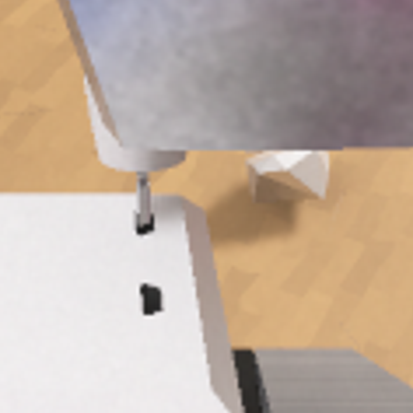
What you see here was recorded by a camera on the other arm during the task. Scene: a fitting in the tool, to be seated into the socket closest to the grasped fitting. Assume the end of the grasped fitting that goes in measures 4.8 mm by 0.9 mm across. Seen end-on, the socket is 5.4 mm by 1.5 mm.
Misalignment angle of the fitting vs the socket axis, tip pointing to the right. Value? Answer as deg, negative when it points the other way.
1
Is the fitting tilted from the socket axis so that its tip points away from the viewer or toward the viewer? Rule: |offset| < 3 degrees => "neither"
neither
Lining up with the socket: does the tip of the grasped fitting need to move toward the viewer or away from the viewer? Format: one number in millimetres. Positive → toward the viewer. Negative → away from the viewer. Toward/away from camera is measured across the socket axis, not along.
1.2
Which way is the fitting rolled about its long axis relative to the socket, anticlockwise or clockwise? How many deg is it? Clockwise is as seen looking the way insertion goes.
Hard to tell from this view: somewhere between 25 degrees clockwise and 3 degrees anticlockwise. A closer look or another angle would help.
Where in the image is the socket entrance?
(144, 222)
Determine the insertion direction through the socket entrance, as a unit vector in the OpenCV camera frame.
[0.00, 0.91, 0.41]
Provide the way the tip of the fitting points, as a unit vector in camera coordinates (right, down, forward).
[0.02, 0.91, 0.41]
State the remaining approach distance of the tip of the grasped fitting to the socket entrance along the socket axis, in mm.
0.2 mm
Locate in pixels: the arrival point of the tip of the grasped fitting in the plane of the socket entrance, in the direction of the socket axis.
(143, 217)
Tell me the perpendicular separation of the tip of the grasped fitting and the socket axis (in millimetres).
1.2
